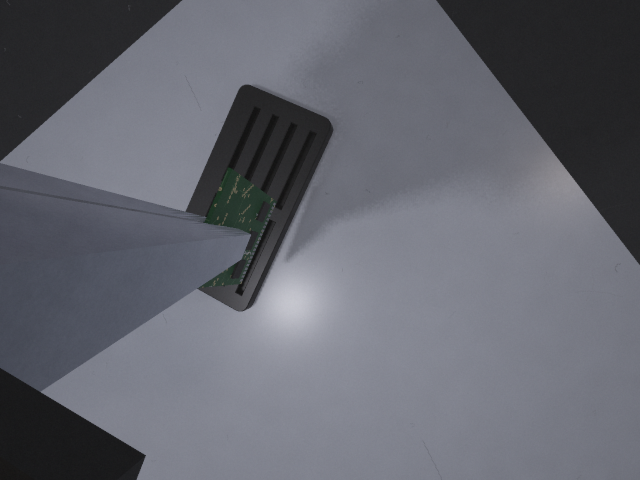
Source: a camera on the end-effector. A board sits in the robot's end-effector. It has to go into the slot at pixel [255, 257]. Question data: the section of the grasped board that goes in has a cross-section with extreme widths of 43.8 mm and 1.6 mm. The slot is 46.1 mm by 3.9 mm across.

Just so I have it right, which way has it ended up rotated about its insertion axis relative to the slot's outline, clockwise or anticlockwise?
Anticlockwise
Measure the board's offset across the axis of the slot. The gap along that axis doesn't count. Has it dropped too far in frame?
No
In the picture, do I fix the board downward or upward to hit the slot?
Fix it downward in the picture.
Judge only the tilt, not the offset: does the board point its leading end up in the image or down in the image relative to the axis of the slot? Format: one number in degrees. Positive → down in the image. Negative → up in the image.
4
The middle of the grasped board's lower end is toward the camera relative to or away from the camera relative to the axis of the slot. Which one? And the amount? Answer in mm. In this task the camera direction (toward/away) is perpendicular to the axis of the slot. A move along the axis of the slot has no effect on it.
13.3 mm toward
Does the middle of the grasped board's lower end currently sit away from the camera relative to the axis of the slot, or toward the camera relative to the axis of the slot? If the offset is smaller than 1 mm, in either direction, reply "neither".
toward
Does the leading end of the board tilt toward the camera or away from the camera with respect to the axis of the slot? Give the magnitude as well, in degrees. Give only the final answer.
4° away
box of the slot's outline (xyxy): [235, 219, 274, 295]
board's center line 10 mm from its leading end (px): [251, 240]
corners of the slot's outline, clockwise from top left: [269, 219], [274, 222], [241, 295], [235, 292]
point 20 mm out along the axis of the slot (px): [240, 259]
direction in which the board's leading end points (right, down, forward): [0.14, 0.08, 0.99]
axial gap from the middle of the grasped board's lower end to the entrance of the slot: 29.1 mm
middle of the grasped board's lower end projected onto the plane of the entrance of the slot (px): [276, 241]
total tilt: 6°
